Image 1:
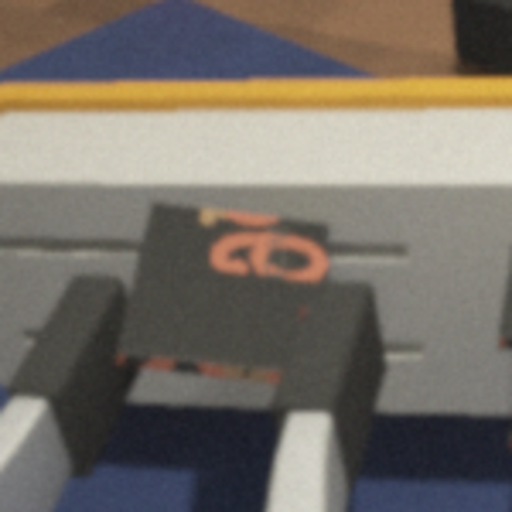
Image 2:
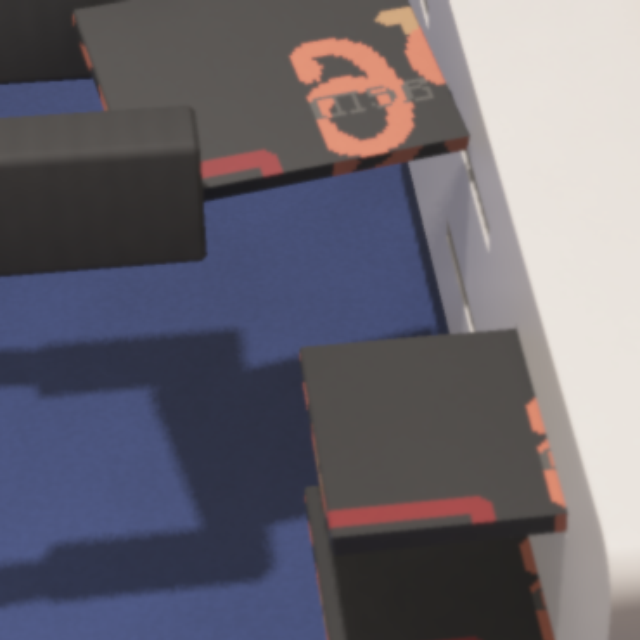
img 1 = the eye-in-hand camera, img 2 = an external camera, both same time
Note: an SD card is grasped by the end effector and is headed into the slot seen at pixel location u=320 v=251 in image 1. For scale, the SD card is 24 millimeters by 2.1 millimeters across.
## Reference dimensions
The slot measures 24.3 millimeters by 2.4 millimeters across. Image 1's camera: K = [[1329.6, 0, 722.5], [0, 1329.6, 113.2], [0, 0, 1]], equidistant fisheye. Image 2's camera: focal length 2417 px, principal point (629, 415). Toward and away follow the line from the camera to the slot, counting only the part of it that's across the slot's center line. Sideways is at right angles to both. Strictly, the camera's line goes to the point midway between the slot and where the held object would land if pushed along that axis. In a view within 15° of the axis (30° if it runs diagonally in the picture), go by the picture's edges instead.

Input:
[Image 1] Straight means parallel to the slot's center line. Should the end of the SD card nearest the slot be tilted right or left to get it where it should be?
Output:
right

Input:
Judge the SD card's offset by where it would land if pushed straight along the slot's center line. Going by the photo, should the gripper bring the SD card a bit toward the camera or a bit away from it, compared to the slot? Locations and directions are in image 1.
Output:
A bit away from the camera, 1.2 mm.

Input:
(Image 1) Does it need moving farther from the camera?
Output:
Yes.

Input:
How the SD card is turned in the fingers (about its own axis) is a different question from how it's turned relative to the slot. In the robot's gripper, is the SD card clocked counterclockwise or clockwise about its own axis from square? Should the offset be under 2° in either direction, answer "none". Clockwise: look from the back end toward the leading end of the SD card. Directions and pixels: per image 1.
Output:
Clockwise

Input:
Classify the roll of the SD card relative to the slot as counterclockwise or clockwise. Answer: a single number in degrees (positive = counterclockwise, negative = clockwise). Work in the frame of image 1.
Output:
-15.2

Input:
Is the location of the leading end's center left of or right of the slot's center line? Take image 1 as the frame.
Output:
Left

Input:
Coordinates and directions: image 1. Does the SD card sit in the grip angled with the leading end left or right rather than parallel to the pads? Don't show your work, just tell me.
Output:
Left
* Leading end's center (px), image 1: (239, 219)
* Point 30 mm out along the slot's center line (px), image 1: (265, 396)
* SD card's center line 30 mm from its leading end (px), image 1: (221, 360)
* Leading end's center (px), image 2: (428, 51)
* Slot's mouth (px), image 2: (467, 163)
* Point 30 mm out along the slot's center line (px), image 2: (154, 185)
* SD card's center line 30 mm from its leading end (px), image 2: (127, 106)
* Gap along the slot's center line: 2.5 mm
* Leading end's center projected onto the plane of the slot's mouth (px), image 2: (453, 49)
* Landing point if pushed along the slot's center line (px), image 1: (244, 208)

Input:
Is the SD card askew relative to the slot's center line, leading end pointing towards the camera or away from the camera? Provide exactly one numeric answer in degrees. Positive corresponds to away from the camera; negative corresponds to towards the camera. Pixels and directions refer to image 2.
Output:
9.8
